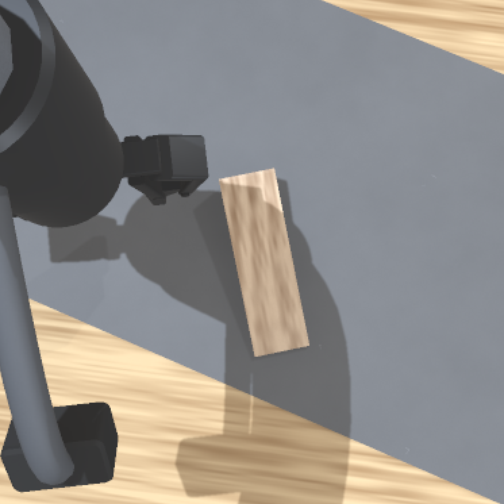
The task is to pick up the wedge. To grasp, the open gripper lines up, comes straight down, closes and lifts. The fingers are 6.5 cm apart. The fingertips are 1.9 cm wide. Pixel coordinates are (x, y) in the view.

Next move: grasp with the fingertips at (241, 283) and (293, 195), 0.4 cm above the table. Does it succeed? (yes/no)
no
